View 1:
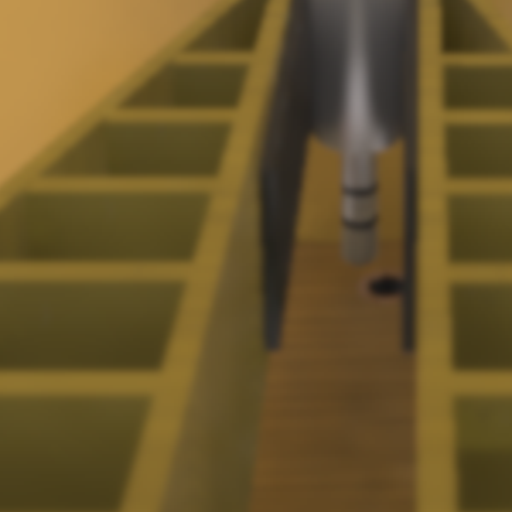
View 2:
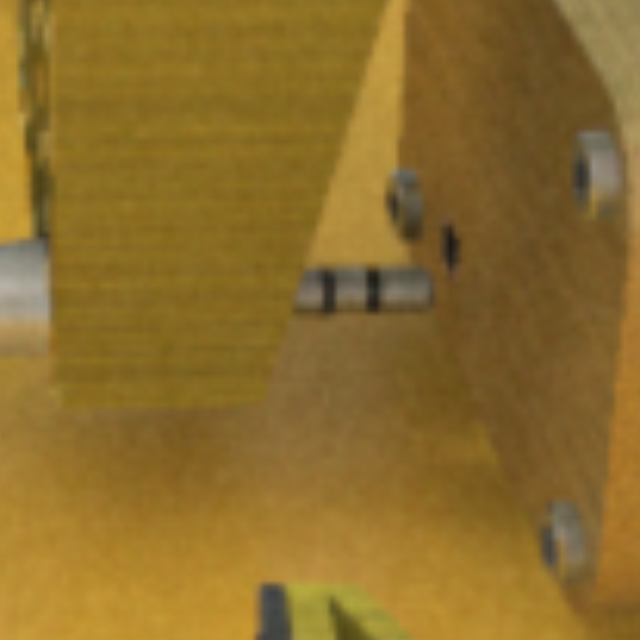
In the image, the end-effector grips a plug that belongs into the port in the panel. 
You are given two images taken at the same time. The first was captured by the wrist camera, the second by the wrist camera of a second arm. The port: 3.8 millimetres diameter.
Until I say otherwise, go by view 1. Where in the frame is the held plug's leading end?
(360, 257)

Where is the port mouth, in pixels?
(387, 286)

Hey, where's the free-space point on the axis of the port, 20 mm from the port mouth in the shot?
(378, 92)

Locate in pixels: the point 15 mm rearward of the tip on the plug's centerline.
(359, 118)

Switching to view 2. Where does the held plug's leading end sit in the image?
(431, 288)

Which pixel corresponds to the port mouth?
(450, 248)

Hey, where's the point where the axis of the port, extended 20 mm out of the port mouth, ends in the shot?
(190, 272)

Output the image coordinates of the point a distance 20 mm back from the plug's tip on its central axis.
(168, 295)

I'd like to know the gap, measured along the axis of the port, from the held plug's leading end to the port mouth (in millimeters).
2.0 mm

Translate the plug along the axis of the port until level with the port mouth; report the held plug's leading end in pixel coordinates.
(457, 286)

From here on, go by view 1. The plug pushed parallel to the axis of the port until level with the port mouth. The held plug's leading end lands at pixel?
(361, 276)

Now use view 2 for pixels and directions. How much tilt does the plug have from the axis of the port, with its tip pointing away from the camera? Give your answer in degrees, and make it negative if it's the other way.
0

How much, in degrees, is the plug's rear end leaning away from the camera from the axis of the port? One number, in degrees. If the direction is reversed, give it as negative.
0

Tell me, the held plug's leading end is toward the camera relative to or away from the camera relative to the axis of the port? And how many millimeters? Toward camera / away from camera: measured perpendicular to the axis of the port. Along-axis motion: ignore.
toward, 1.2 mm

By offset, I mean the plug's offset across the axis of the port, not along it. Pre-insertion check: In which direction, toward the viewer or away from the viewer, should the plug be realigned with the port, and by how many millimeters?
Away from the viewer, 1.2 mm

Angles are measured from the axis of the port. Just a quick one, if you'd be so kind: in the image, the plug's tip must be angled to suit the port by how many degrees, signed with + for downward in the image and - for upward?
-4°

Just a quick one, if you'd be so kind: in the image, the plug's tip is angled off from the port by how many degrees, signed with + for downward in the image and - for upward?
+4°

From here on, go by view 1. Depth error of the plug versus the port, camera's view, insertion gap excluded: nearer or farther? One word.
farther
